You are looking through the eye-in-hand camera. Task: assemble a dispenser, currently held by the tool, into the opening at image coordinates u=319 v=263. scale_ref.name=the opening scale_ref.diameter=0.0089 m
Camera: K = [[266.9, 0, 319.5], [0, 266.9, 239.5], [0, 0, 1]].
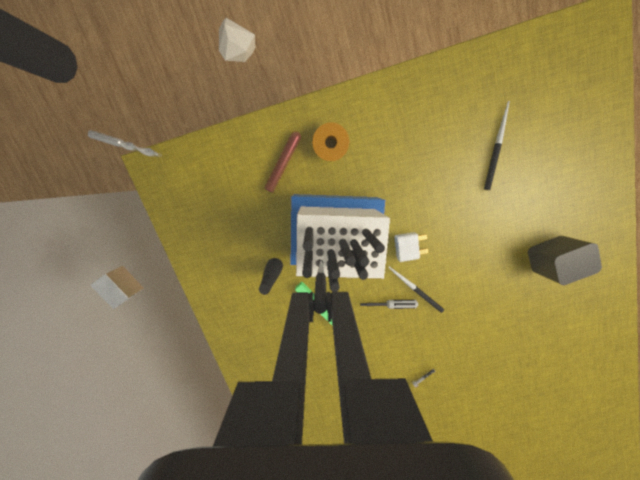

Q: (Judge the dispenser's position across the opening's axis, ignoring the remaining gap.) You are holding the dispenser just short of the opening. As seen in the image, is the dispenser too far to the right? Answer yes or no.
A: Yes
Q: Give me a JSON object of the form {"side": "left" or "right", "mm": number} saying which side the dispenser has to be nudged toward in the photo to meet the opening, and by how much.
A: {"side": "left", "mm": 2}
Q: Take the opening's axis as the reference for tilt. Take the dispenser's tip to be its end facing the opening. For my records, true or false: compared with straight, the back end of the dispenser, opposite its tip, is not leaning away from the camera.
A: True
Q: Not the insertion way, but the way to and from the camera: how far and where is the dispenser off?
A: 4 mm too close to the camera
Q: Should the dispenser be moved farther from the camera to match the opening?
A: Yes
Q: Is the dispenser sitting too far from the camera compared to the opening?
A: No
